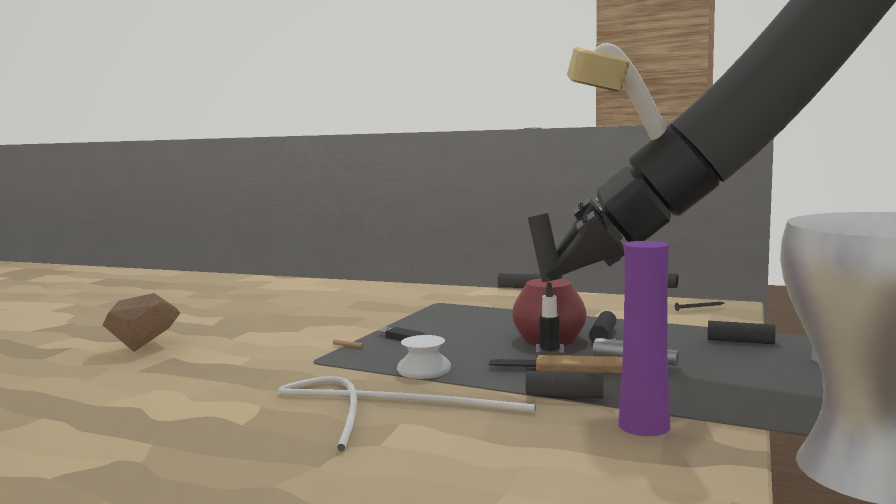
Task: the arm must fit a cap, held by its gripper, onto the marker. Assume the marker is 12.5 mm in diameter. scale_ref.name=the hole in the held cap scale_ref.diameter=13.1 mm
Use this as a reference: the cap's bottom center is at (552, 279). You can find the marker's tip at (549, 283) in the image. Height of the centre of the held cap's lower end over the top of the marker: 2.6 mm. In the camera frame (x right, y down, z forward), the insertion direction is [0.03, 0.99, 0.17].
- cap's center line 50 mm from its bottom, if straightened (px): (551, 218)

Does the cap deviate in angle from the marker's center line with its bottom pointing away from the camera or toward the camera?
toward
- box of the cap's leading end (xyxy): [541, 277, 562, 282]

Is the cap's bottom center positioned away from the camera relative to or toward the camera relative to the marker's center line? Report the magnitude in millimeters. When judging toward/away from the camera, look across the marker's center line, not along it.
Can't tell exactly from this view: somewhere between 7.0 mm toward and 9.0 mm away. I'd look again from closer, or from another side.
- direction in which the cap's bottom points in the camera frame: [0.22, 0.98, 0.02]
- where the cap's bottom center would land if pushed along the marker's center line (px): (552, 283)
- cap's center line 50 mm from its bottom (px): (538, 219)

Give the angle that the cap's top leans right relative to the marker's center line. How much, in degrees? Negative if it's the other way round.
-11.9

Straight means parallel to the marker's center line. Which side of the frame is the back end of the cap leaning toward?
Left
